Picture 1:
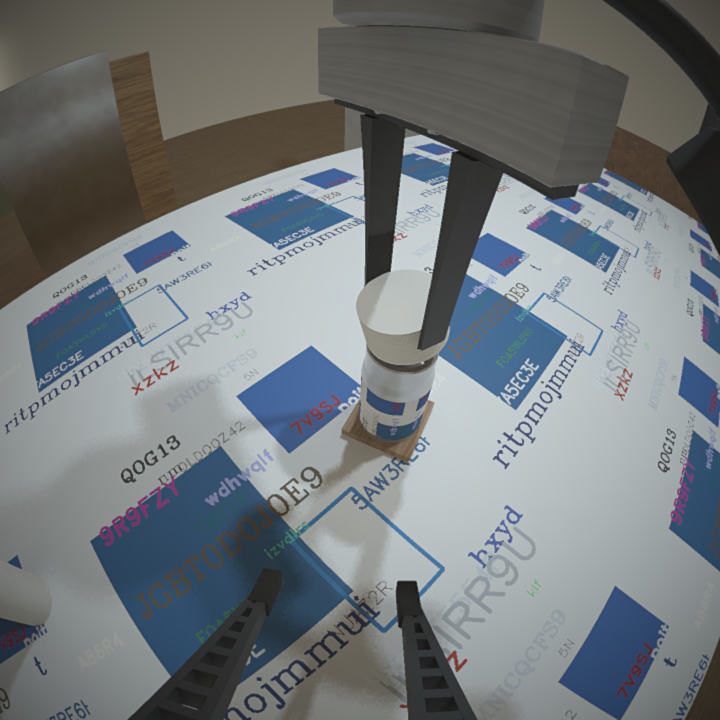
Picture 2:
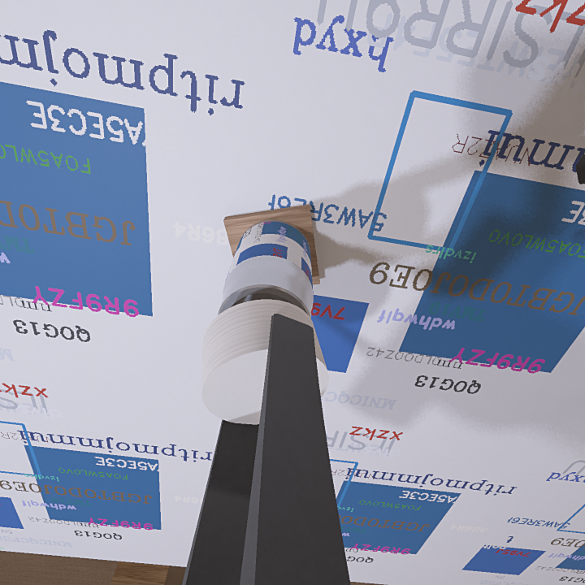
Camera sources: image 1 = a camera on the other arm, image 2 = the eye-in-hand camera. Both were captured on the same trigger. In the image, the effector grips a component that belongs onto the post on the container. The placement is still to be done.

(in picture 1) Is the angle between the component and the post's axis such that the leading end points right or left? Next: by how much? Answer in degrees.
13° right

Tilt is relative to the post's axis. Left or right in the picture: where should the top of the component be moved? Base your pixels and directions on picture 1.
Right

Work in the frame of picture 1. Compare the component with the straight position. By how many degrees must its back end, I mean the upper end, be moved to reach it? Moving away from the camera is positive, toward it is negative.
+7°

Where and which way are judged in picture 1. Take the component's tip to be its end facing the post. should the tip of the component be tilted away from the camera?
no

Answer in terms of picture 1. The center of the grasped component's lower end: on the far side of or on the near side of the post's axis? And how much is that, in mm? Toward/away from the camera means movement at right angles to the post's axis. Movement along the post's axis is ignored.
0.7 mm to the far side
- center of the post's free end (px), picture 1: [403, 344]
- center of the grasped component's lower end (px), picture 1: [407, 331]
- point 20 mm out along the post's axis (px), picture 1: [407, 320]
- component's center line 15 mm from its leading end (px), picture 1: [403, 313]
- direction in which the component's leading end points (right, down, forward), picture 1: [0.22, 0.60, 0.77]
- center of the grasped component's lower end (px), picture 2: [260, 340]
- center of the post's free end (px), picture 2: [264, 326]
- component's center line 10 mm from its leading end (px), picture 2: [262, 358]
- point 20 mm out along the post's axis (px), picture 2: [260, 354]
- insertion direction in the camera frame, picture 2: [0.01, -0.51, 0.86]
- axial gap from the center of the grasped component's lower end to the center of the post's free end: 11.1 mm
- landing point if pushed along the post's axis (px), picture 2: [262, 325]
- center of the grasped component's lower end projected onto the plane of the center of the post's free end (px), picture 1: [404, 344]

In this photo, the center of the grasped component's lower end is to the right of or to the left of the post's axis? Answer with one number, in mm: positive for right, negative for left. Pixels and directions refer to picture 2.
-1.0

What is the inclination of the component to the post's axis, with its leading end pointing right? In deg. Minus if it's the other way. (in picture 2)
-12

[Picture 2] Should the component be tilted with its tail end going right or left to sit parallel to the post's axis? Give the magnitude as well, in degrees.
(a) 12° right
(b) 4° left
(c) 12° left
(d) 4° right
c
